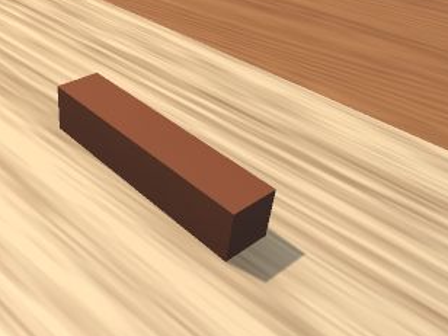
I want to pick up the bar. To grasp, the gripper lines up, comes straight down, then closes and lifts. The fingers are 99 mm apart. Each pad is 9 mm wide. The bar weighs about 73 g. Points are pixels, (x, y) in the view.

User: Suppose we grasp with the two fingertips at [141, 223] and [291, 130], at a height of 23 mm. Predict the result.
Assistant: It's held firmly, and lifts cleanly.
